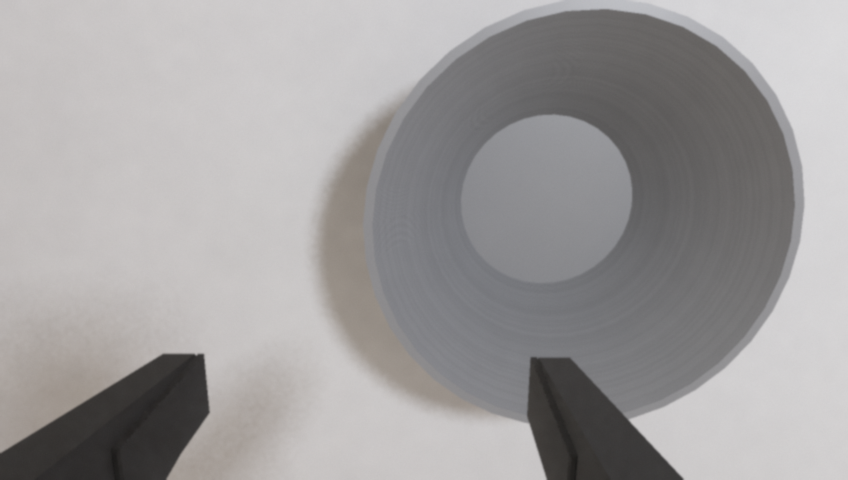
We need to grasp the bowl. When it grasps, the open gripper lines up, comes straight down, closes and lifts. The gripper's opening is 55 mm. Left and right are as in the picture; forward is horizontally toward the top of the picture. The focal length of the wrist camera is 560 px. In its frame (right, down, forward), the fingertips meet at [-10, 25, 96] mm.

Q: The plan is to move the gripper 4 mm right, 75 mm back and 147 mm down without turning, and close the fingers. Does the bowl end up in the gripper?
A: No

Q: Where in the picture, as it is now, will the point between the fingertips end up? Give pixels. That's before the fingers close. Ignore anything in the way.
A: [414, 374]
